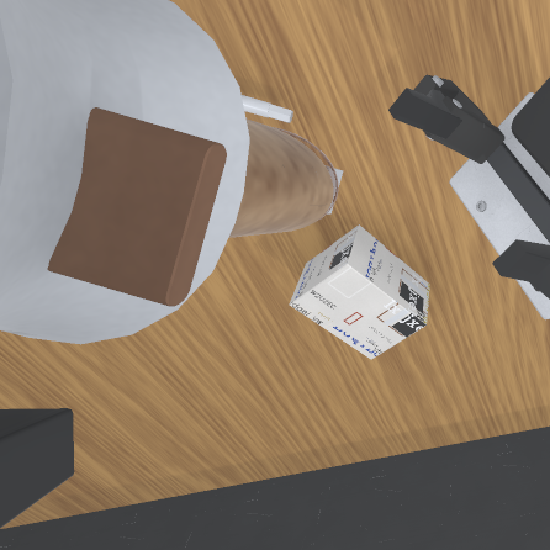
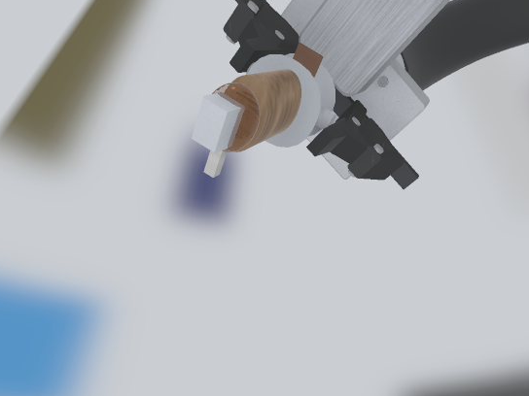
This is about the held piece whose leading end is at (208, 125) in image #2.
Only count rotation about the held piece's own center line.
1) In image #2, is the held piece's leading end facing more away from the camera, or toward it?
Toward

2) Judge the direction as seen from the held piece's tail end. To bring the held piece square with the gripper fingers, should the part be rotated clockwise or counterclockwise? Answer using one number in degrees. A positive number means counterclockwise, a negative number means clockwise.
+17
